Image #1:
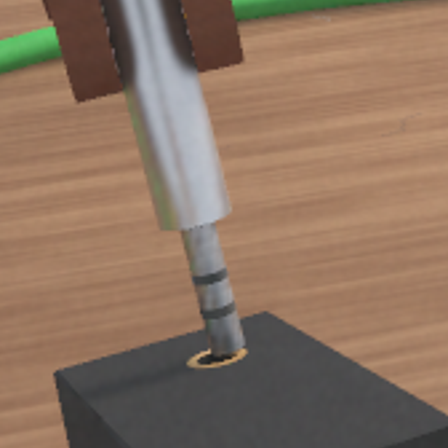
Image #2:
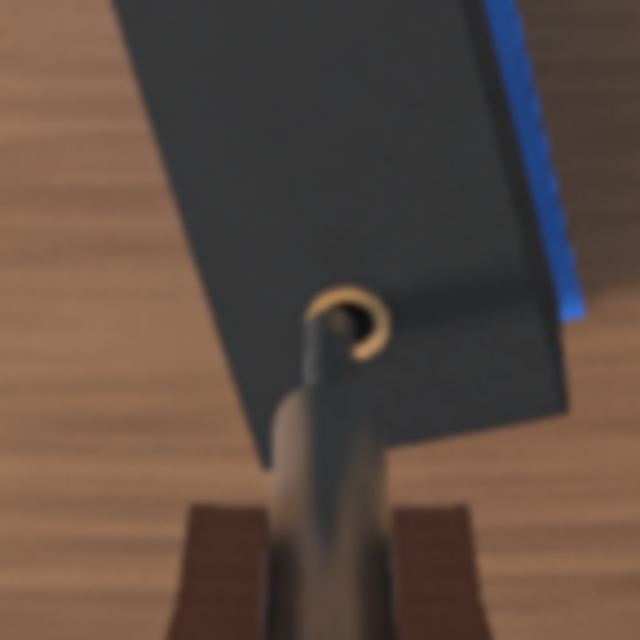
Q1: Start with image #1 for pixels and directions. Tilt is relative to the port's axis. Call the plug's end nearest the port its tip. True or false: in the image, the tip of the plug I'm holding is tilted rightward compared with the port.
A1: True
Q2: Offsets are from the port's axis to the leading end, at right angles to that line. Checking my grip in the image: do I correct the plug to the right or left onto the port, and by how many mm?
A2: Left, 1.2 mm
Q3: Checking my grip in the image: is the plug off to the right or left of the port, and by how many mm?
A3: Right, 1.2 mm
